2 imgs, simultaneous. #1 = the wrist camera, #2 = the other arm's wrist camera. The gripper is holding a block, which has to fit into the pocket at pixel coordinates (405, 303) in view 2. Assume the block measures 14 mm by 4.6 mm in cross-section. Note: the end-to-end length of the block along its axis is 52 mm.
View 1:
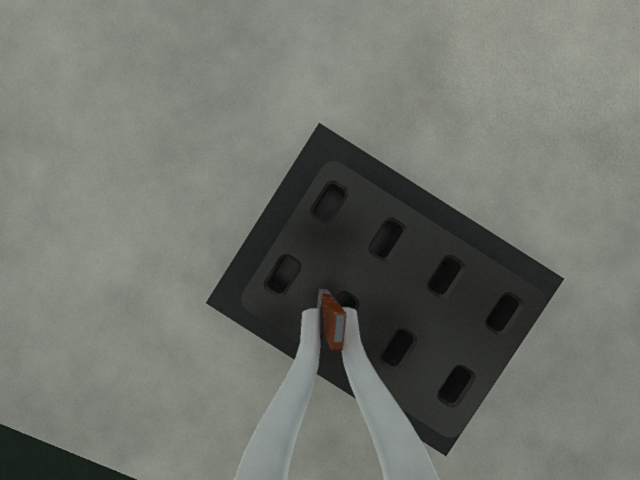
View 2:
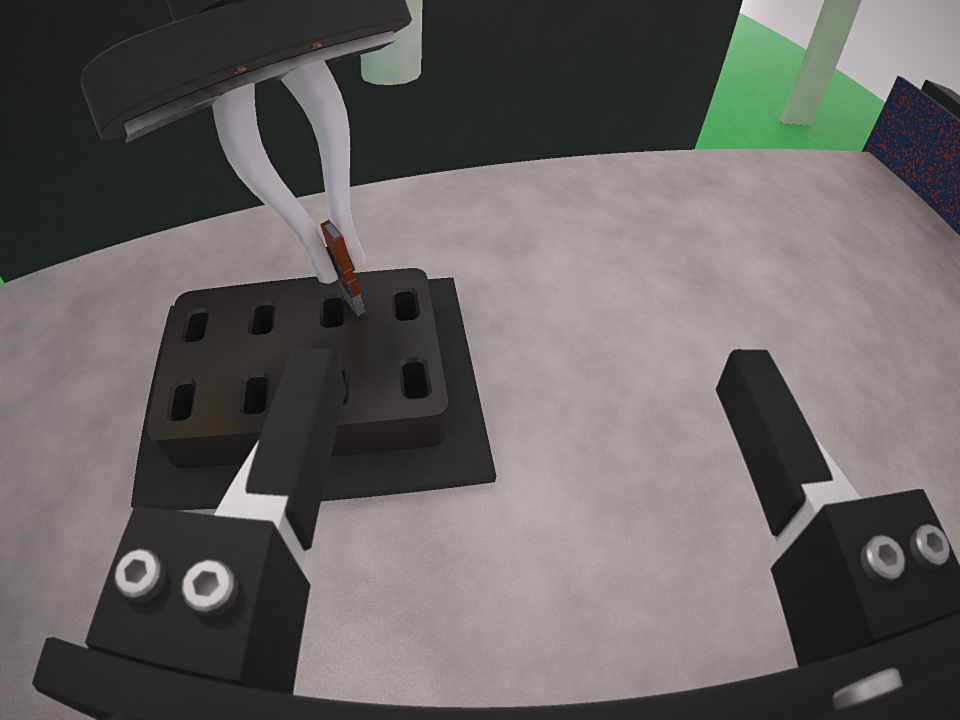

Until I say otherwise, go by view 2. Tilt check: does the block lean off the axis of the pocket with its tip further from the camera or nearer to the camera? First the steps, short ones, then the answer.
If it were straight, the block would be seen about 44° from end-on
It's seen about 41° from end-on
Its rear end leans 44 - 41 = 3° nearer to the camera, so its tip points further from the camera
Answer: Further
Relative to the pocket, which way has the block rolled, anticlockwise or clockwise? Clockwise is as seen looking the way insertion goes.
Anticlockwise
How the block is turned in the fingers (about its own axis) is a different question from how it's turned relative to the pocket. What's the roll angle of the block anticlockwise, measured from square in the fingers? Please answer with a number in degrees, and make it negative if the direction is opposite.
-8
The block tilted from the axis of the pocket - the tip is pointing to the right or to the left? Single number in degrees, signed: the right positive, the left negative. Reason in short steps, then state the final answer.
Tip at (355, 306)
50 mm back along its center line: (332, 232)
If it were straight, that would be at (345, 225)
The difference has a component of 13.0 px to the left
At about 2.34 px/mm, that's 13.0 / 2.34 = 5.6 mm
Its rear end leans asin(5.6 / 50) = 6° that way, so its tip points to the right
Answer: 6
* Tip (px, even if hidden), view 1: (321, 302)
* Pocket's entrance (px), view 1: (282, 275)
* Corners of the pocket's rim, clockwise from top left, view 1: (284, 254), (300, 265), (280, 296), (264, 285)
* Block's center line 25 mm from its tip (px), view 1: (328, 313)
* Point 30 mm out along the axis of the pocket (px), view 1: (273, 284)
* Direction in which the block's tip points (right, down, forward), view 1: [-0.12, -0.02, 0.99]
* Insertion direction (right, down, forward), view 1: [0.02, -0.02, 1.00]
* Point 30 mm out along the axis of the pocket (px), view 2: (403, 257)
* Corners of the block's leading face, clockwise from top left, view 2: (345, 299), (352, 296), (365, 312), (358, 316)
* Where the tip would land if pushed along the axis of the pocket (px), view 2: (355, 307)
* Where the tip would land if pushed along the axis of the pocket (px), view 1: (321, 301)
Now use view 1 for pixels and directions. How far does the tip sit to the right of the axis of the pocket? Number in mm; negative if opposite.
20.6
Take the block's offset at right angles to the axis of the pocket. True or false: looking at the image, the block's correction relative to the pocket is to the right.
False
